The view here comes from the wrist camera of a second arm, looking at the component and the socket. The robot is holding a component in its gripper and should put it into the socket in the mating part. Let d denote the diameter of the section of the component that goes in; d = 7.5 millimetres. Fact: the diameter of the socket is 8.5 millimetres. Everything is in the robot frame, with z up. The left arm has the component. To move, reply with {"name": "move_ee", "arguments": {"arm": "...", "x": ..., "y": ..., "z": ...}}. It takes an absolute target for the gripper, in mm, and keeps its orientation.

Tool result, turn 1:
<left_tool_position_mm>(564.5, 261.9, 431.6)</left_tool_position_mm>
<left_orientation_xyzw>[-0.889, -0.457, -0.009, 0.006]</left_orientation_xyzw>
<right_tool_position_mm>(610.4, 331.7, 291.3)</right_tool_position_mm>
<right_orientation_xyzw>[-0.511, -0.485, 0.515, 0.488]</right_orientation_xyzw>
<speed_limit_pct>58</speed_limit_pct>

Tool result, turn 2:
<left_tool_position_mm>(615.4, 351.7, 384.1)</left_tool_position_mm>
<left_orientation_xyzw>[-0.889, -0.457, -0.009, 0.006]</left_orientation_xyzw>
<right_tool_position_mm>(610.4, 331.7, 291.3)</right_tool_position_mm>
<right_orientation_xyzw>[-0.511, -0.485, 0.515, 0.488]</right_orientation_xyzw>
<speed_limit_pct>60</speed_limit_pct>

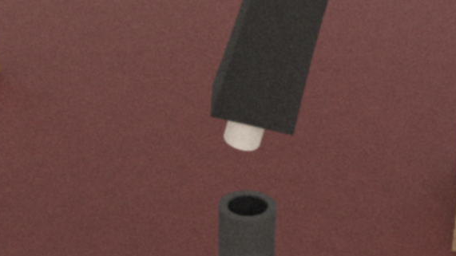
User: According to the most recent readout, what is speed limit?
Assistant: 60%
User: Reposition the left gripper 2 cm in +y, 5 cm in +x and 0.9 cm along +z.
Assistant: {"name": "move_ee", "arguments": {"arm": "left", "x": 665.4, "y": 371.7, "z": 393.1}}
